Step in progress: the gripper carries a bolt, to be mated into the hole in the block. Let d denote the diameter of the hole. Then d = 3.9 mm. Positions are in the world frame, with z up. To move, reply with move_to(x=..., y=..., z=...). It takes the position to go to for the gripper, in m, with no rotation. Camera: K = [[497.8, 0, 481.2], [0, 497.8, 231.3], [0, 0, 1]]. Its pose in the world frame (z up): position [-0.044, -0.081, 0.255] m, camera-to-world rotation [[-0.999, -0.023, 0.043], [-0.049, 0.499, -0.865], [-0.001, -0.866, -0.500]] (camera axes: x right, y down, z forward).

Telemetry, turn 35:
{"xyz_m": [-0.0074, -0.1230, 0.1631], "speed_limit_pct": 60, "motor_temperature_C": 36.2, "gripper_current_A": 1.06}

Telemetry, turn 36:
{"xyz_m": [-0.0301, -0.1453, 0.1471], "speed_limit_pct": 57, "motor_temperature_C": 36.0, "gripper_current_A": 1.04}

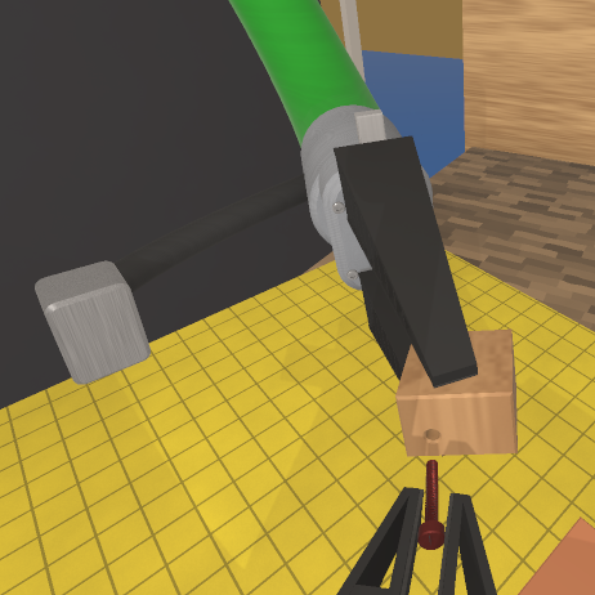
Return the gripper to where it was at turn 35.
move_to(x=-0.0074, y=-0.1230, z=0.1631)

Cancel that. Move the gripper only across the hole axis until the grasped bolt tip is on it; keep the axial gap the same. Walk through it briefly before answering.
Now at [-0.0301, -0.1453, 0.1471]
Move by [0.0011, 0.0000, 0.0003]
x: -0.0301 + 0.0011 = -0.0290
y: -0.1453 + 0.0000 = -0.1453
z: 0.1471 + 0.0003 = 0.1474
Final answer: move_to(x=-0.0290, y=-0.1453, z=0.1474)
